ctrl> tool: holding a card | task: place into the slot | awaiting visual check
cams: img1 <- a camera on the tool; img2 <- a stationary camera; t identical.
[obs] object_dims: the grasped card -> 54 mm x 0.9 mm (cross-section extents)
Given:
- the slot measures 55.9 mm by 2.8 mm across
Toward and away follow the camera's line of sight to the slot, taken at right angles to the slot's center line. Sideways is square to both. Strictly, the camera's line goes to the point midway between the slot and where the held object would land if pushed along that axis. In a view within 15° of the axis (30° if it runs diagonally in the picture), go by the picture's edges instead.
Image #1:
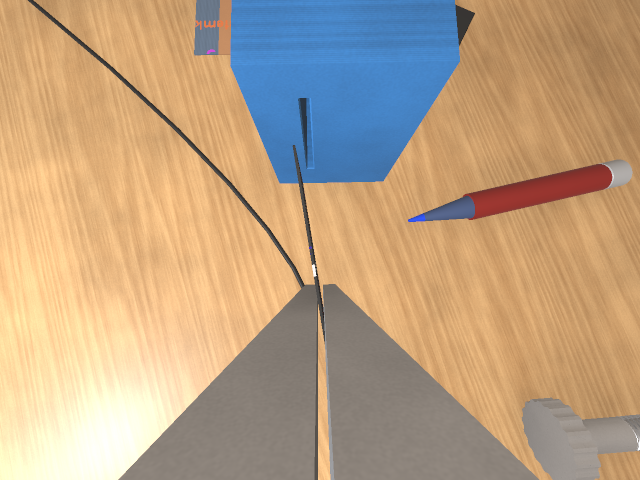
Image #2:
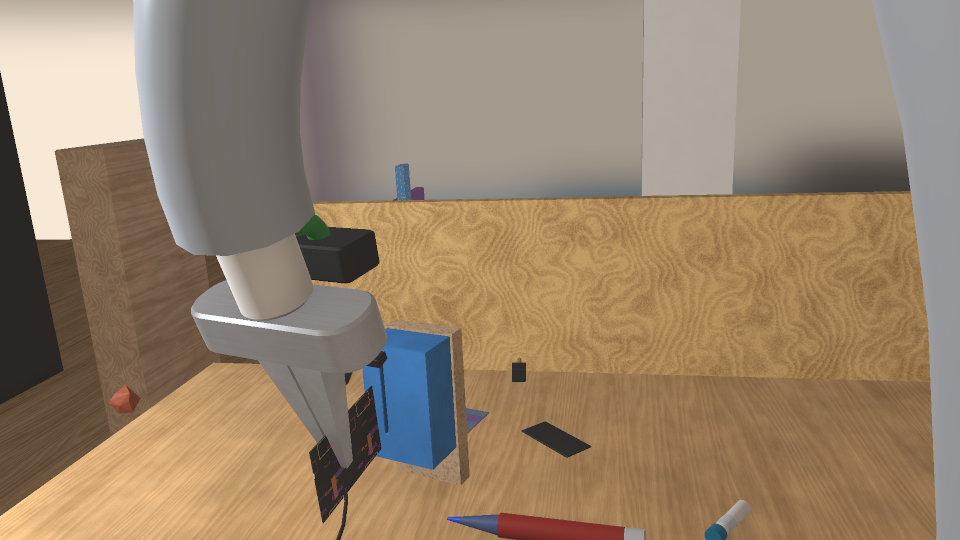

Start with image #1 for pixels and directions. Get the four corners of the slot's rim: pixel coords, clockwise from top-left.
(299, 99), (309, 99), (313, 168), (307, 168)
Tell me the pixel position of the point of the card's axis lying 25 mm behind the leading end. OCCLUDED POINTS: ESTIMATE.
(308, 225)
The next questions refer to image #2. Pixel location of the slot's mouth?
(384, 399)
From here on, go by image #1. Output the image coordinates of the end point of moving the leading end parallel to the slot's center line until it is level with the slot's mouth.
(298, 156)
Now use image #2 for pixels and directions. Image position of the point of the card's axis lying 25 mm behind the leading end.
(360, 435)
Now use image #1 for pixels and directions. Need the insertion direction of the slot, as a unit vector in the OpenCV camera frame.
[-0.02, -0.99, 0.13]
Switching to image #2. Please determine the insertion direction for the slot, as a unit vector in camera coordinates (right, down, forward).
[0.45, -0.25, 0.86]
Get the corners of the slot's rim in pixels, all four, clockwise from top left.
(379, 364), (382, 365), (388, 434), (385, 433)
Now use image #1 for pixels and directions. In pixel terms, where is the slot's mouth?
(308, 142)
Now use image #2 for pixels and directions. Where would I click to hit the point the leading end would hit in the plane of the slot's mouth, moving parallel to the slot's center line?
(380, 414)
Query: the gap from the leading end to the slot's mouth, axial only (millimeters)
5.0
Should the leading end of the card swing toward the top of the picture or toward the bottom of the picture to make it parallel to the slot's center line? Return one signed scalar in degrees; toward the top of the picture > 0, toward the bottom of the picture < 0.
-9
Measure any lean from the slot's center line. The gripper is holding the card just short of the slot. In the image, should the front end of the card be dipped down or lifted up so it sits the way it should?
down
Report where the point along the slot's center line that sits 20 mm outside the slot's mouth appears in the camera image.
(368, 411)
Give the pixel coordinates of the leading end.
(376, 417)
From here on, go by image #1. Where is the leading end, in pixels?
(298, 167)
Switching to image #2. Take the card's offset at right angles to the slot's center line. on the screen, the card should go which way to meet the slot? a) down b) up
b
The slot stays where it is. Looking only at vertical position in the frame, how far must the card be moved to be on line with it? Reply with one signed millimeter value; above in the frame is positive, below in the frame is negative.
+7.3 mm
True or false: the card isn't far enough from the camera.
False
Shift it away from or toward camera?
Toward
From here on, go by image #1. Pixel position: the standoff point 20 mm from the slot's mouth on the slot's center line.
(309, 193)
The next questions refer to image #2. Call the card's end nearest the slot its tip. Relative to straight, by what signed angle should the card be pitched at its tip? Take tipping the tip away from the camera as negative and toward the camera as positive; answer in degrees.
+3°
